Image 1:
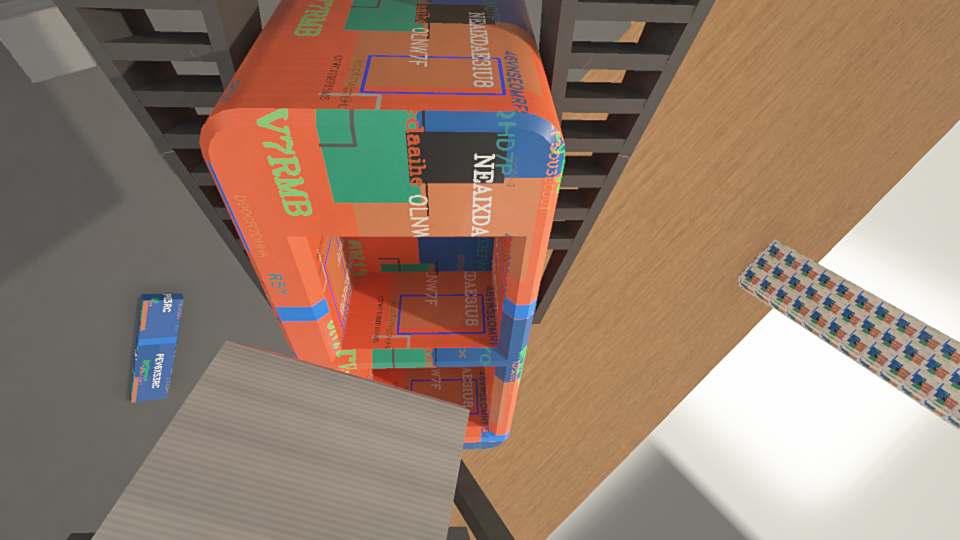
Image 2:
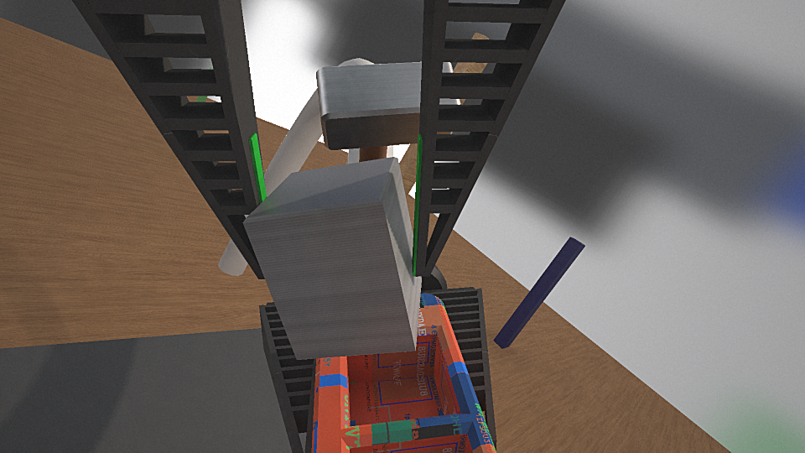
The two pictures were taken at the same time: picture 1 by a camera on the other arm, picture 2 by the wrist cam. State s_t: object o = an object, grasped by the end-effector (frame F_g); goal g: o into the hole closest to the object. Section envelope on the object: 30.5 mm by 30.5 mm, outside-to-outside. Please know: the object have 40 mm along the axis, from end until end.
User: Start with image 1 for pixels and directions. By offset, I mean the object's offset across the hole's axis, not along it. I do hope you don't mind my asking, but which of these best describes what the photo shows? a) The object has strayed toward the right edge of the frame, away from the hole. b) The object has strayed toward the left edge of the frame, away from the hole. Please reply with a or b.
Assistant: b

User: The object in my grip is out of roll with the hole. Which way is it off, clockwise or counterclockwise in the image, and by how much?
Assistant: Clockwise, by 13.3°.

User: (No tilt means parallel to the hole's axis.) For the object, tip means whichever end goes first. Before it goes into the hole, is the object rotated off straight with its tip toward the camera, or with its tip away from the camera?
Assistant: It's rotated with its tip away from the camera.

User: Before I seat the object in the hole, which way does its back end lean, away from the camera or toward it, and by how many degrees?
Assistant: Toward the camera, by 3.2 degrees.

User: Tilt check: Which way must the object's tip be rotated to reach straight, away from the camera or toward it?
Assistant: The tip must be rotated 3.2° toward the camera.

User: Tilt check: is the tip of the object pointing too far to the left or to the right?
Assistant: right

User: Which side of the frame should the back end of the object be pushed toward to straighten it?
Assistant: Right

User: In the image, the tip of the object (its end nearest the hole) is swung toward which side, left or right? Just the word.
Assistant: right

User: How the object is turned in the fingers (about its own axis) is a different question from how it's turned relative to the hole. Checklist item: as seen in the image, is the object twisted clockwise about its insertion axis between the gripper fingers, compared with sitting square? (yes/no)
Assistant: Yes

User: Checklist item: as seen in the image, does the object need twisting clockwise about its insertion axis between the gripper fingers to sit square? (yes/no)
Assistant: No
